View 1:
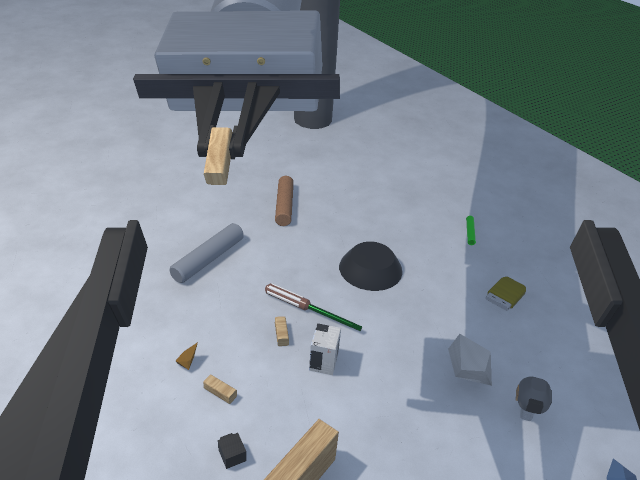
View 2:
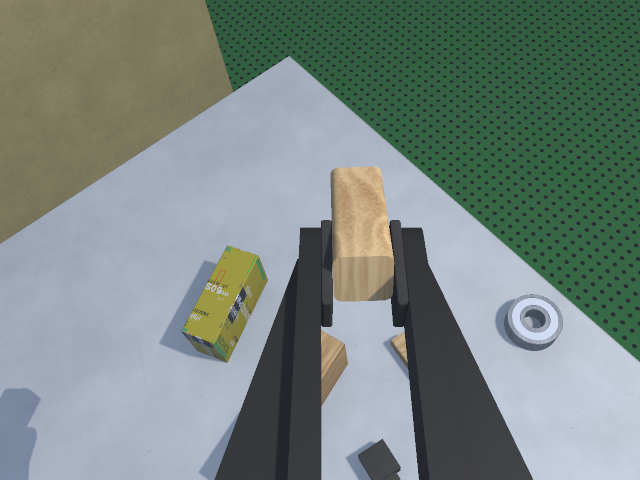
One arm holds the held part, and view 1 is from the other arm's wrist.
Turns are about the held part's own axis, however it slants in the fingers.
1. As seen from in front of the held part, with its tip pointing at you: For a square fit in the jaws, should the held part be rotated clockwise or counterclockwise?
Counterclockwise
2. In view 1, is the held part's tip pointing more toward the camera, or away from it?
Toward
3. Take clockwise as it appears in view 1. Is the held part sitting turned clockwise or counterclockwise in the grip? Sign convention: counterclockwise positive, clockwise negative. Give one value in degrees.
-2
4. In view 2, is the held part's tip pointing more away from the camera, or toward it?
Away
